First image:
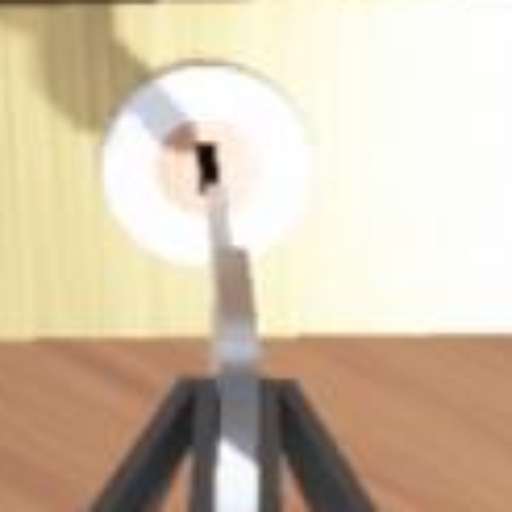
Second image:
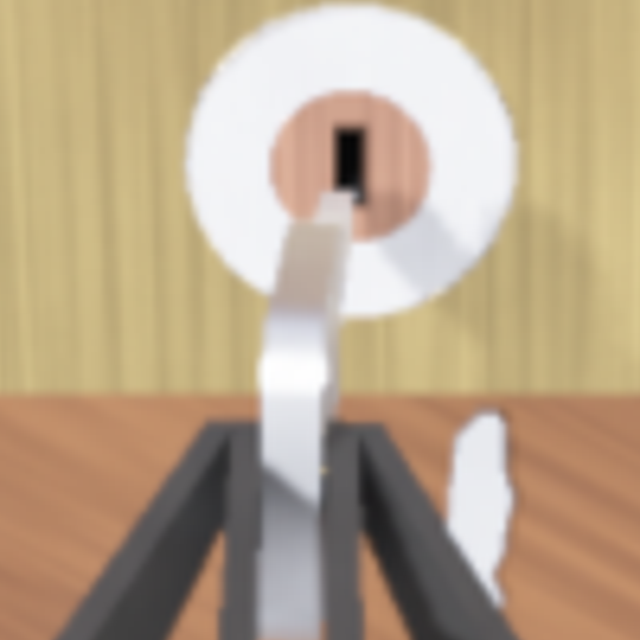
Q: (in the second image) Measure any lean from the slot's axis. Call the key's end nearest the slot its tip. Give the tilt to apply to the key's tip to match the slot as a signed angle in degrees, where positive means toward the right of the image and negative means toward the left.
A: -2.5°

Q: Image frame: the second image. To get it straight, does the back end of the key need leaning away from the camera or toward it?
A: Away from the camera

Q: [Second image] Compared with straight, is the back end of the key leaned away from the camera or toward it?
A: Toward the camera

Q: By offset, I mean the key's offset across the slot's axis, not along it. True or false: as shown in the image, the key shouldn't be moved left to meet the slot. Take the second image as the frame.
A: True

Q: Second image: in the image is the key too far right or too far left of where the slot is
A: too far left

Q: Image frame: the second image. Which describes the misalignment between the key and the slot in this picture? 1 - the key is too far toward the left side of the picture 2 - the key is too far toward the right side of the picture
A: 1
